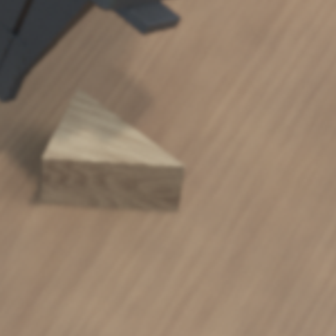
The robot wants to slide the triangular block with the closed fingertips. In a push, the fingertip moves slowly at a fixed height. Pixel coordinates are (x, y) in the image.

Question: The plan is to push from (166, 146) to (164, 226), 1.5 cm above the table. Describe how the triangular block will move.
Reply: It slides, and turns clockwise by about 30° (seen from above).

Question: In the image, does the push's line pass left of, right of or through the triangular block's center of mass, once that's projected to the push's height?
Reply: Right of it

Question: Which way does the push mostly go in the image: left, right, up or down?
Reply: down
